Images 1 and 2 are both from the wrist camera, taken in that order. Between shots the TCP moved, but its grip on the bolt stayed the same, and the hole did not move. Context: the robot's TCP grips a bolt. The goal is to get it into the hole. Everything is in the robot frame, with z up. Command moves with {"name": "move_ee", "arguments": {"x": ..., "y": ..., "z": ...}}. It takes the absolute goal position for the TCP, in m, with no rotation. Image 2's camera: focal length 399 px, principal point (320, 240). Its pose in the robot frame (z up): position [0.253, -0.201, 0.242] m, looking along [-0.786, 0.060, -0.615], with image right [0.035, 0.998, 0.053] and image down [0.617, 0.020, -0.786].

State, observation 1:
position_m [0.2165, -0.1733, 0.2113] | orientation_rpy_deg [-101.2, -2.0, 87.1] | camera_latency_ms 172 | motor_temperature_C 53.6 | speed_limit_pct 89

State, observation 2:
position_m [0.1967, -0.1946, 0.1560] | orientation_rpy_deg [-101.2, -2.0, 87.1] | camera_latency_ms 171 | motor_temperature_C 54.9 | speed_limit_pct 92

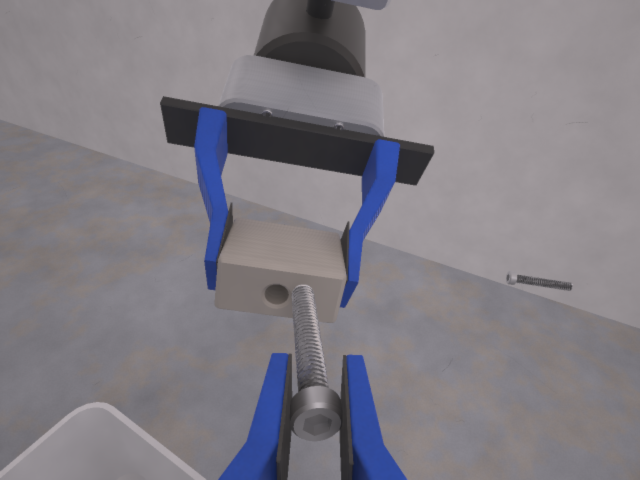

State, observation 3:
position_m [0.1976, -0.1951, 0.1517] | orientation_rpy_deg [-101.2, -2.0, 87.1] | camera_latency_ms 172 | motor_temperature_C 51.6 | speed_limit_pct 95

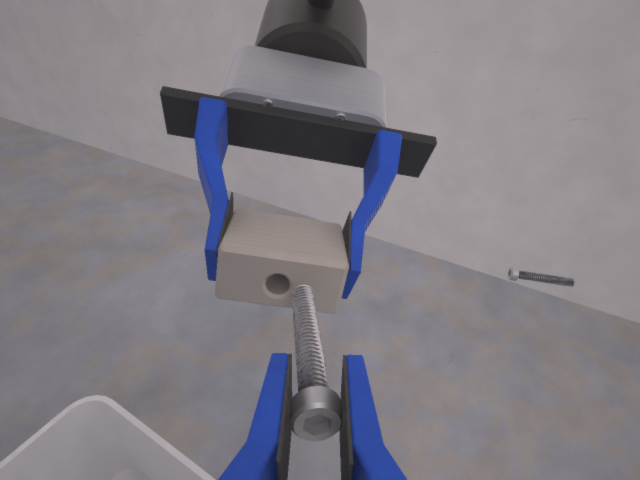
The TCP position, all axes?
[0.1976, -0.1951, 0.1517]
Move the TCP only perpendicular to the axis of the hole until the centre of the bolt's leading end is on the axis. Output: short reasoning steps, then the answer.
Now at [0.1976, -0.1951, 0.1517]
Move by [-0.0001, -0.0090, -0.0001]
x: 0.1976 - 0.0001 = 0.1975
y: -0.1951 - 0.0090 = -0.2041
z: 0.1517 - 0.0001 = 0.1516
=> {"name": "move_ee", "arguments": {"x": 0.1975, "y": -0.2041, "z": 0.1516}}
